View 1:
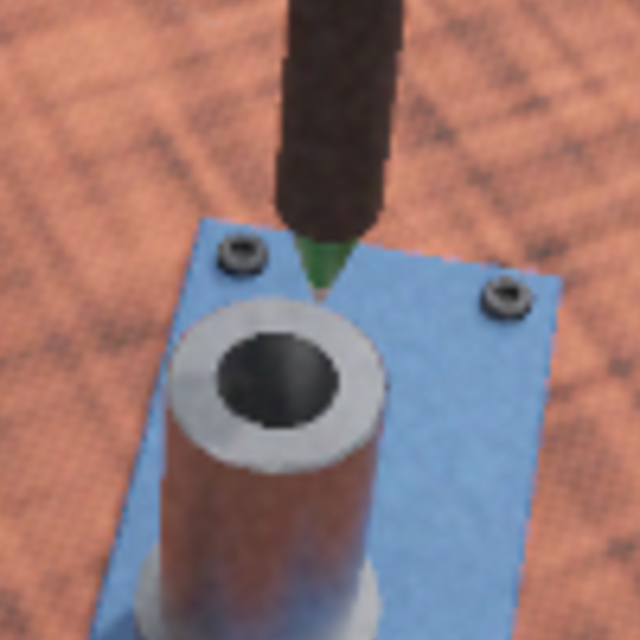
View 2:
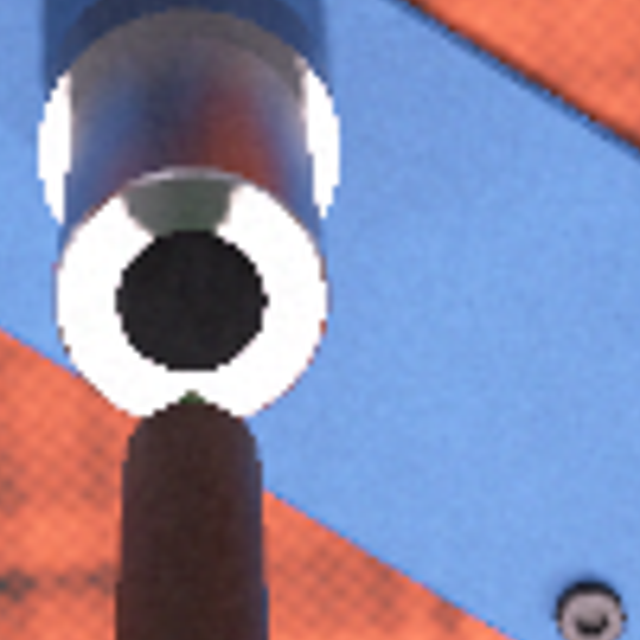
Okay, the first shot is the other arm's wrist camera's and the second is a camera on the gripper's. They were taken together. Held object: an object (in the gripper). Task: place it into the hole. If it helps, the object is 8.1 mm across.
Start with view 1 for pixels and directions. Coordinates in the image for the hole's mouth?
x=277, y=379
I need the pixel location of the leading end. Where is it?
x=319, y=300
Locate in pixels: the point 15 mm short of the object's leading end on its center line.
x=331, y=166
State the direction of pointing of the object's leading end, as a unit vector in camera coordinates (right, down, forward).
[-0.03, 0.67, 0.74]
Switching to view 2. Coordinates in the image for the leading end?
x=192, y=394
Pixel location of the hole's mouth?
x=191, y=302
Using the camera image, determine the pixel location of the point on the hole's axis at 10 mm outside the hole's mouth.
x=191, y=359
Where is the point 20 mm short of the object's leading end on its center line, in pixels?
x=192, y=525
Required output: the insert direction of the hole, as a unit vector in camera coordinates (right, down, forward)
[0.00, -0.26, 0.97]
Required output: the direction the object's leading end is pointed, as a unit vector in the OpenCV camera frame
[0.00, -0.25, 0.97]
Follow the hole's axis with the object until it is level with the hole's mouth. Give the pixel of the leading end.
x=191, y=345
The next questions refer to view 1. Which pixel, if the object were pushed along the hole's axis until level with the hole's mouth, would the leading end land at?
x=311, y=369
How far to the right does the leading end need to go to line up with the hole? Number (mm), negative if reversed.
-3
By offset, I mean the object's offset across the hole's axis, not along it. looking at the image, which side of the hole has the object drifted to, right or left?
right
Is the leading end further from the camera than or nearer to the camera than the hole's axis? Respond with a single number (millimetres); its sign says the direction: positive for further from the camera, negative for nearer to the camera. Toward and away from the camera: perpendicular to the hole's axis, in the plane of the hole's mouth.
1
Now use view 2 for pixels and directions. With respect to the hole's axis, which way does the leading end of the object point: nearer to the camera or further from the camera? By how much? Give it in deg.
0.5° further
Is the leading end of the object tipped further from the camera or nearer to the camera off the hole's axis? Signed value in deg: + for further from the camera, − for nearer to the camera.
0.5
